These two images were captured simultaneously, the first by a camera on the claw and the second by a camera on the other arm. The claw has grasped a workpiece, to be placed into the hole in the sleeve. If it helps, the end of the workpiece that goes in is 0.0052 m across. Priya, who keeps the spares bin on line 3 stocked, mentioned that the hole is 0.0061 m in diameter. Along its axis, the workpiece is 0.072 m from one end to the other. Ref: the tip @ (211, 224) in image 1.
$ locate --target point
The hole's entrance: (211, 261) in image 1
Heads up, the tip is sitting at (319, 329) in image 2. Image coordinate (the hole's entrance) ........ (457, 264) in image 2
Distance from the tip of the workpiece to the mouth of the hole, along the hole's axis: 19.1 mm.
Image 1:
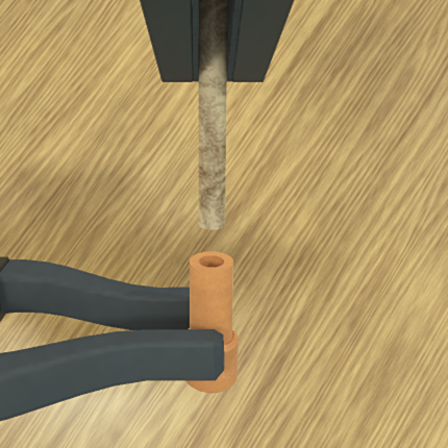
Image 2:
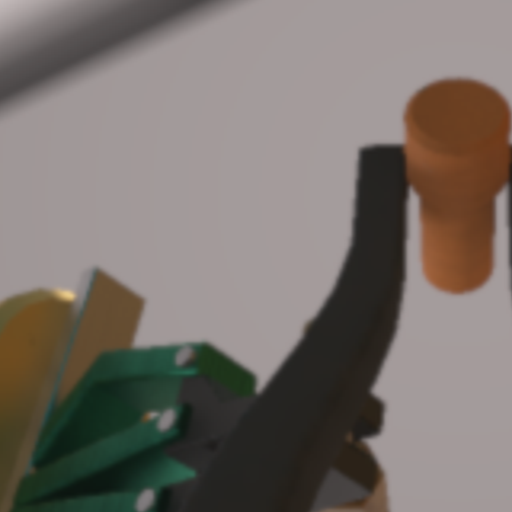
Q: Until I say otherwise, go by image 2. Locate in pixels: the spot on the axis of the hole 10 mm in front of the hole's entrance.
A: (457, 303)
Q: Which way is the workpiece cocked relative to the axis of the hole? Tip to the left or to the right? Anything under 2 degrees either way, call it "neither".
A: neither
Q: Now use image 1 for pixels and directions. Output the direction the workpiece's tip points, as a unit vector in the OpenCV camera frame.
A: [0.00, 0.97, 0.26]
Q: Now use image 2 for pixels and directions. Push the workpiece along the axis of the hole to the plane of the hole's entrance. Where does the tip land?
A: (306, 258)
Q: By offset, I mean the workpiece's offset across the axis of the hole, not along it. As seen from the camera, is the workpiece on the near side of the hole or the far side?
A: far
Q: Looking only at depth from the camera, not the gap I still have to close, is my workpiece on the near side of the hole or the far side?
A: It's on the far side.
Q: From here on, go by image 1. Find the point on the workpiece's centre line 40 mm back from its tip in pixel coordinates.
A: (213, 14)
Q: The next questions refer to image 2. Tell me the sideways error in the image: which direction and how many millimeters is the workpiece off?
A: Left, 21.8 mm
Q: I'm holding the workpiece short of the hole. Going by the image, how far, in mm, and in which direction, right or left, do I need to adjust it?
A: 21.8 mm, right
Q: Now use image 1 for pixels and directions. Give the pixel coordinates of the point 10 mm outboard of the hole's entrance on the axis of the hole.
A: (211, 222)
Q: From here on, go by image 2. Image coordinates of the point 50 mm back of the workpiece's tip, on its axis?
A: (343, 473)
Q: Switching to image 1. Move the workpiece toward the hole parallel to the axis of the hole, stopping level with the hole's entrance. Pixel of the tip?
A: (211, 311)
